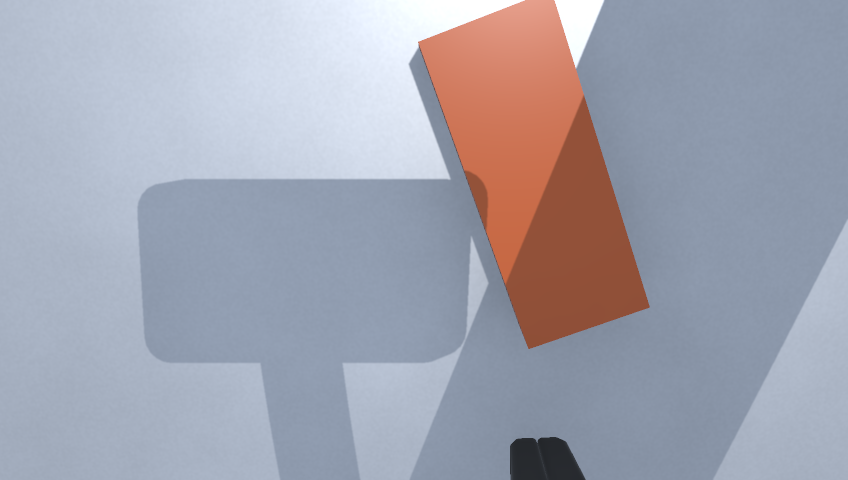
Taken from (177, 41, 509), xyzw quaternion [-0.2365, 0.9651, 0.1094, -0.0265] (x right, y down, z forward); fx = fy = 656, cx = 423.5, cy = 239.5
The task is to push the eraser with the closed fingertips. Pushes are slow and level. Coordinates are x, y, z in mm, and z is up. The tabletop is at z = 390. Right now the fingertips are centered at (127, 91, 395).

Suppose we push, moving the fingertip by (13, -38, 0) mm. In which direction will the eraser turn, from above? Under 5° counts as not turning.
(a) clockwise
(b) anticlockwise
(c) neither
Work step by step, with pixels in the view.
The push goes from (536, 449) to (582, 246).
In the view, it goes mostly up.
The center of mass is at (533, 175).
The push's line passes right of the center of mass.
Pushing up, right of the center of mass, turns it counterclockwise.
Answer: b
